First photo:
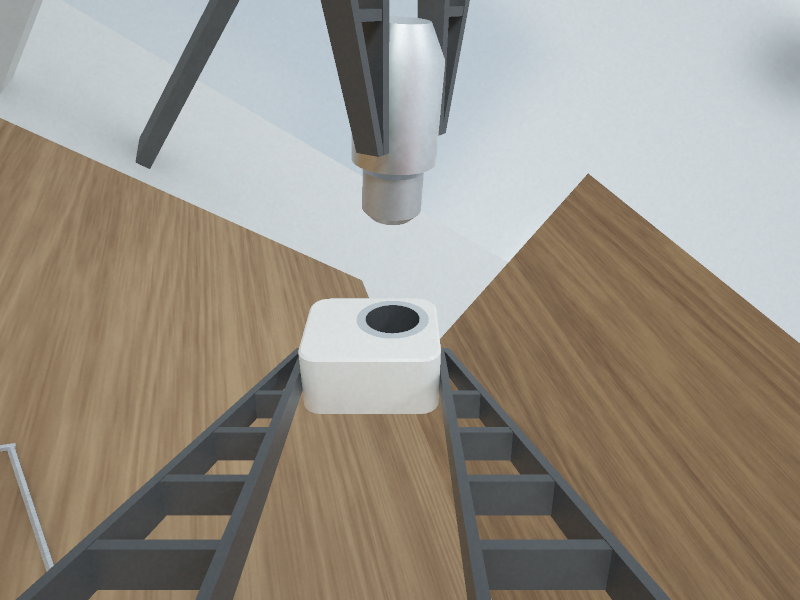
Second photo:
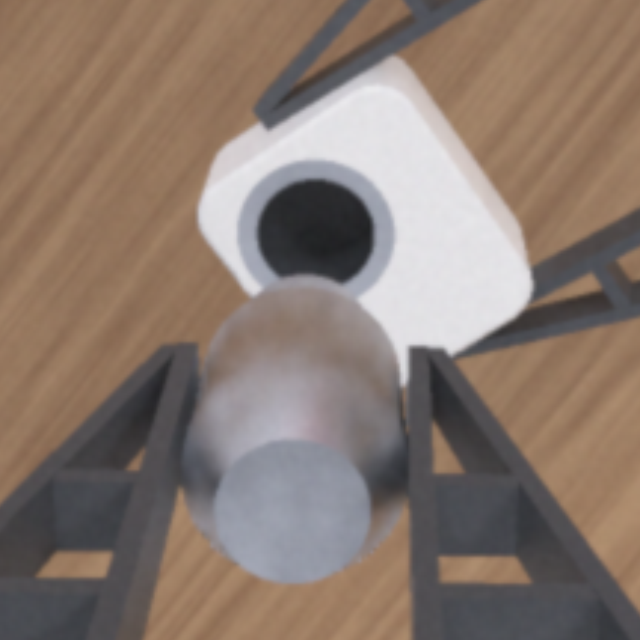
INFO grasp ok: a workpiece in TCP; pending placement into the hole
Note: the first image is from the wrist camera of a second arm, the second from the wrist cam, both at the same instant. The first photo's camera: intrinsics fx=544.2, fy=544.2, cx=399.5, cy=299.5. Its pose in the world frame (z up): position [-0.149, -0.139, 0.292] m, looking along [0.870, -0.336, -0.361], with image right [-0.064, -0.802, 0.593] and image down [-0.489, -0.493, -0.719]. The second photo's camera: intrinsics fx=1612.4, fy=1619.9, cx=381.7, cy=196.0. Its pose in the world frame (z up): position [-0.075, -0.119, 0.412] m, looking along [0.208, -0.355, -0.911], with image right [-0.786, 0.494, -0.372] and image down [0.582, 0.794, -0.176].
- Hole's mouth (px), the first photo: (392, 318)
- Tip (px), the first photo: (391, 216)
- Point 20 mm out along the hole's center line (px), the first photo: (392, 250)
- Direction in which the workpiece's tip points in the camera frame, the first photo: [-0.05, 0.83, 0.55]
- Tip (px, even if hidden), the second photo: (305, 333)
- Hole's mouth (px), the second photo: (316, 234)
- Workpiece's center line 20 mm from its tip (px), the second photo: (300, 405)
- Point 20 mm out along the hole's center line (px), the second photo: (307, 299)
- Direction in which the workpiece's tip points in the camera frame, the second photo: [-0.02, -0.25, 0.97]
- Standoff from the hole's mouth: 29.1 mm
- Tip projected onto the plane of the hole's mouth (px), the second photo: (317, 235)
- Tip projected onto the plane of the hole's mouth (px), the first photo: (391, 318)
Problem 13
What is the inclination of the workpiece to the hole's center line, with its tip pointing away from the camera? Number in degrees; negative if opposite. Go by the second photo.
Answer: +5.0
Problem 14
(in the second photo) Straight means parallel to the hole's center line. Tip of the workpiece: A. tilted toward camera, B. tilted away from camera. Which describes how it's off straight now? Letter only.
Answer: B
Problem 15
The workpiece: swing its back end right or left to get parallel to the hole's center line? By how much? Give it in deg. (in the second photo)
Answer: 1.0° left
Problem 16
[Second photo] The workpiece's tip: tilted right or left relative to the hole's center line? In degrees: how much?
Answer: 1.0° left
